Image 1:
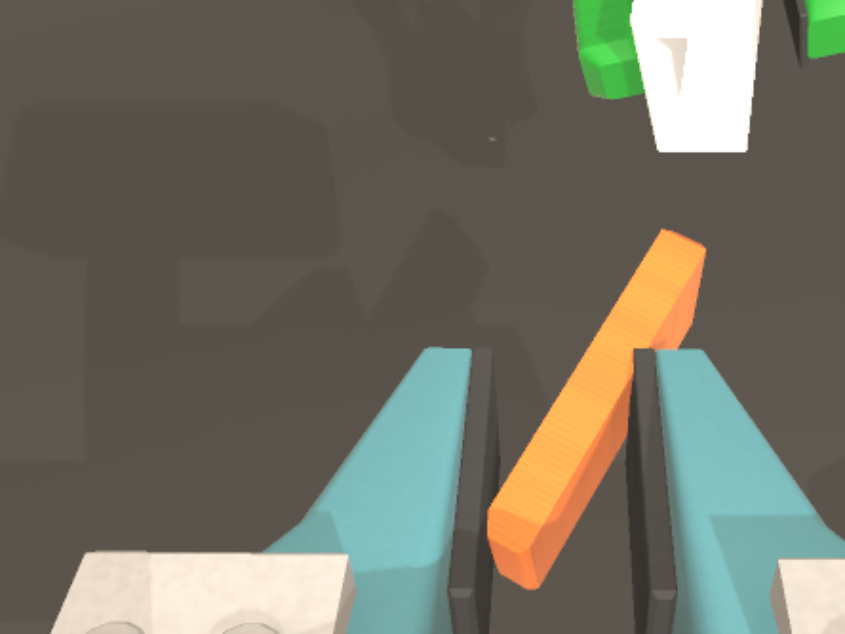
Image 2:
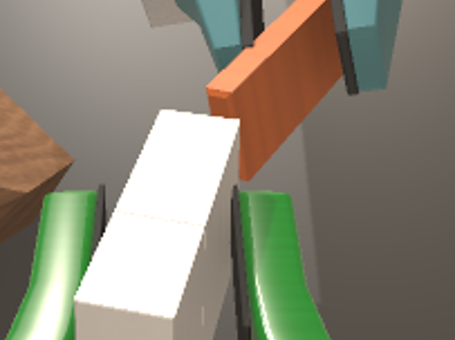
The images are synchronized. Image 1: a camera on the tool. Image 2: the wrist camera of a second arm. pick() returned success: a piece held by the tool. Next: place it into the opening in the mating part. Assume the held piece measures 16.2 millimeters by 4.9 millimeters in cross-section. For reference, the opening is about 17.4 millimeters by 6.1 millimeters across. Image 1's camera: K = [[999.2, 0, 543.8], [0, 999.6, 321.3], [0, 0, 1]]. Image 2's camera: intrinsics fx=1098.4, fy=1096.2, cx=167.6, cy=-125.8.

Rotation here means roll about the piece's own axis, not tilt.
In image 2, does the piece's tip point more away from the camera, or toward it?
toward
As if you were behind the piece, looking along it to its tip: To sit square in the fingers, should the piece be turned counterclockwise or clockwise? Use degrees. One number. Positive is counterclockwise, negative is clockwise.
-2
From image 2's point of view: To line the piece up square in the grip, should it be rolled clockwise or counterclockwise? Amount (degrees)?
counterclockwise, 2°
